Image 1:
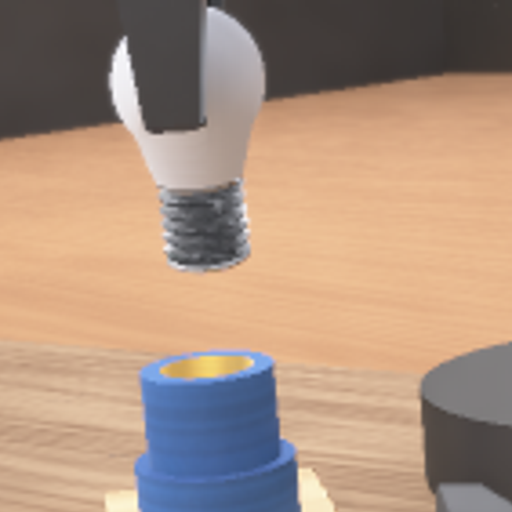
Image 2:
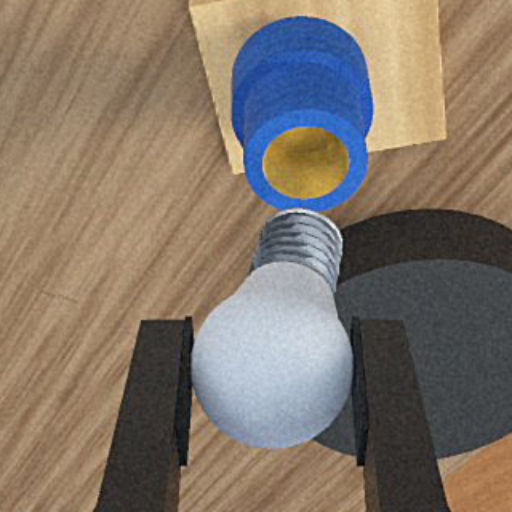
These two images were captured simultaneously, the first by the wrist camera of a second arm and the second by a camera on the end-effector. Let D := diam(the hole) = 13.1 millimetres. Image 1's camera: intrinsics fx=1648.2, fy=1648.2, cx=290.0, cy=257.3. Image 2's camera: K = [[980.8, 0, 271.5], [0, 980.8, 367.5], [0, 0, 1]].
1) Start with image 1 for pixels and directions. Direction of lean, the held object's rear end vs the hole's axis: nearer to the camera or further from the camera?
Nearer
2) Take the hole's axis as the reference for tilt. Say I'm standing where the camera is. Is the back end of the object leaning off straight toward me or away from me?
Toward
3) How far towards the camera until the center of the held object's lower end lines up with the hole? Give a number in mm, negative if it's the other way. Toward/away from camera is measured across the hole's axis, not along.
-1.3
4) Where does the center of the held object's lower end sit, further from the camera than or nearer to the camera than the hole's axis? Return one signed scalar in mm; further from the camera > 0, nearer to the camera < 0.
-1.3
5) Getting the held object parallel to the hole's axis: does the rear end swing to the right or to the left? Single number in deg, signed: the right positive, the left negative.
+1
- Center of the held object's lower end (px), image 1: [208, 258]
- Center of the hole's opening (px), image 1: [206, 366]
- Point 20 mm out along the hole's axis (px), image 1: [193, 223]
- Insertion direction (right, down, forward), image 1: [0.08, 0.98, 0.17]
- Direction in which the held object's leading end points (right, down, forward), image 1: [0.09, 0.93, 0.35]
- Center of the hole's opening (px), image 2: [305, 163]
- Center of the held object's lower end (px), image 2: [301, 239]
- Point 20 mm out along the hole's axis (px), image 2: [312, 251]
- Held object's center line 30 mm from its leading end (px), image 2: [264, 397]
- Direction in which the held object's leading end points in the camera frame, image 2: [0.17, -0.72, 0.67]
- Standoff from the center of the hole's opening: 15.3 mm
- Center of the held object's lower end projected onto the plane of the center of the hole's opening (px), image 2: [297, 174]
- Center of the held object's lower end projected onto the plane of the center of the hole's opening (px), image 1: [219, 367]
